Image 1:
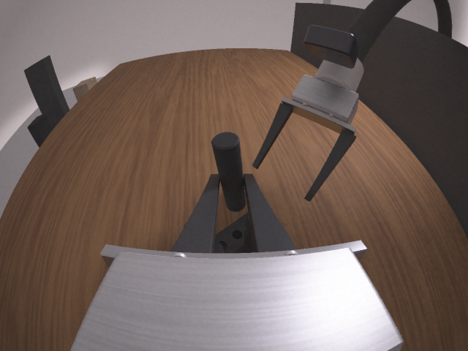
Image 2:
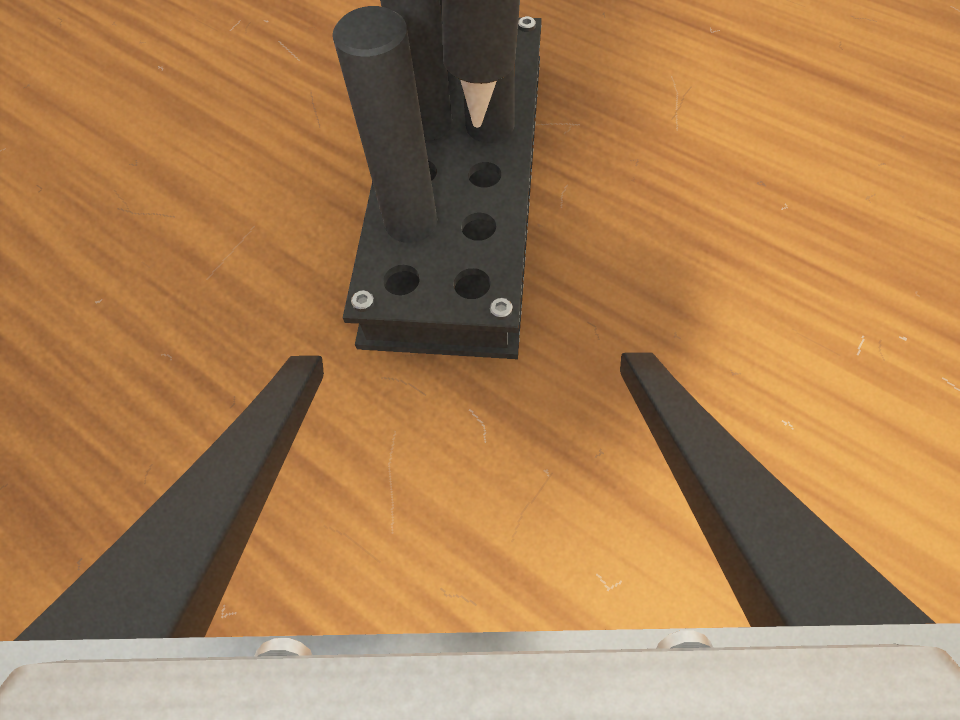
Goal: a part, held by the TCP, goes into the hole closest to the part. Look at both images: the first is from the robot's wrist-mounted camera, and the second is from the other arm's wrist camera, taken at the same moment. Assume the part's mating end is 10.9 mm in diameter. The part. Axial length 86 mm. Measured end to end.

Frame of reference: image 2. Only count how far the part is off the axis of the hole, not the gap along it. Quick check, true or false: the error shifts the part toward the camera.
True
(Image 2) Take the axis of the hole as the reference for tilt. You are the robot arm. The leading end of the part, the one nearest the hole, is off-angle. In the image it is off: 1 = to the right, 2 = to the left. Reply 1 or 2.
2
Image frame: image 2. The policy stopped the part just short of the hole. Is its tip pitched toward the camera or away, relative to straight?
Its tip is pitched toward the camera.
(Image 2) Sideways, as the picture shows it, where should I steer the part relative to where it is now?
Further left
